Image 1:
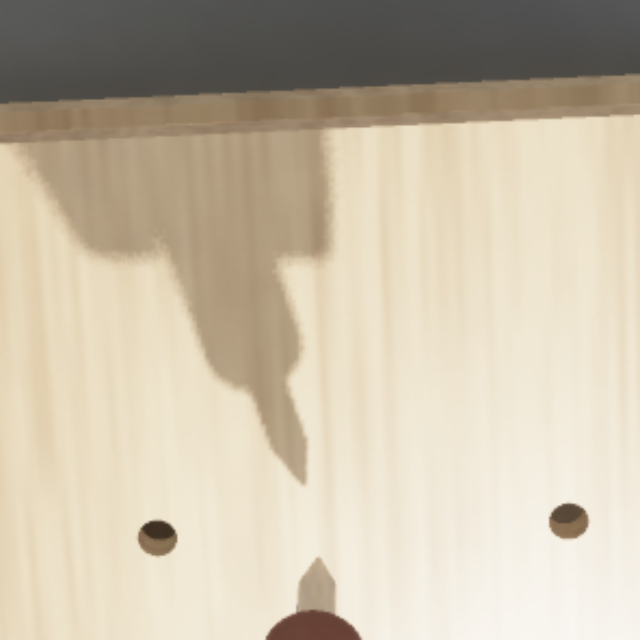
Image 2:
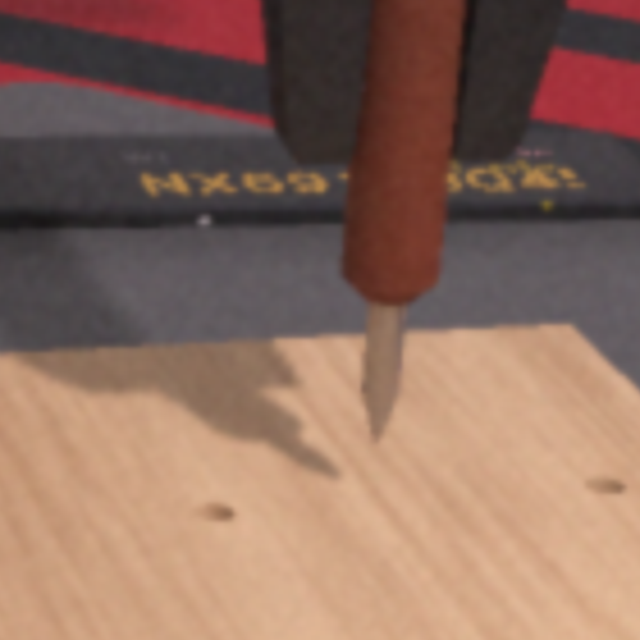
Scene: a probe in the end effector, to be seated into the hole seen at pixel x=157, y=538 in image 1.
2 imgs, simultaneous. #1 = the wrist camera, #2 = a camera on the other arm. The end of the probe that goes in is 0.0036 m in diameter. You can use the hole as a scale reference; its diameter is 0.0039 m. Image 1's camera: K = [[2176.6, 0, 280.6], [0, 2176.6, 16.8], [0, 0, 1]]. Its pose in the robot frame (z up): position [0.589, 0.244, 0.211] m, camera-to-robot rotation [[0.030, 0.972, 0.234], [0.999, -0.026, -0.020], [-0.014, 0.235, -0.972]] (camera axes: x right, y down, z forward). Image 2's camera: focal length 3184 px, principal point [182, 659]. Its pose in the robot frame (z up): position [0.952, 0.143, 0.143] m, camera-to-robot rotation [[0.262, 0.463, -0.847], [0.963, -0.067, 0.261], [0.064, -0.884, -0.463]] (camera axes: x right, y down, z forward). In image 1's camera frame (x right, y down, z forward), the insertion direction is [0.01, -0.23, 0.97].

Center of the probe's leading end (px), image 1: [318, 559]
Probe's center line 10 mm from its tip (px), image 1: [315, 613]
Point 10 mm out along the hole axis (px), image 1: [150, 587]
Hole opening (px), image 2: [214, 512]
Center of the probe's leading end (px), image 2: [376, 443]
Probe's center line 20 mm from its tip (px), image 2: [392, 248]
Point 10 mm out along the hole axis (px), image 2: [221, 416]
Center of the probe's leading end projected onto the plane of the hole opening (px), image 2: [370, 500]
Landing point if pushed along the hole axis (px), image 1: [318, 529]
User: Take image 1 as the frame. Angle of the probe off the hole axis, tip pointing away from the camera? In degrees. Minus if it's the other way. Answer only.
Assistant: -1
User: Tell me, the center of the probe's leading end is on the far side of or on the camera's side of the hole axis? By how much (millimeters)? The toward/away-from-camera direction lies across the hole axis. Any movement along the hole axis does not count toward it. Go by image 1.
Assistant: 2.1 mm to the camera's side
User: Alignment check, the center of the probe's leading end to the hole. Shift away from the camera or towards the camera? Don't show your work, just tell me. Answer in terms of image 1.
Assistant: Away
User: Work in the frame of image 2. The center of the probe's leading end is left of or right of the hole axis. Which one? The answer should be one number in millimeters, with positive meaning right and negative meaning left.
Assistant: 14.8
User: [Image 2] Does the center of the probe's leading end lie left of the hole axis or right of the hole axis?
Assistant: Right
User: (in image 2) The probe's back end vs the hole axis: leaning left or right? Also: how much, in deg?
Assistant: 1° left
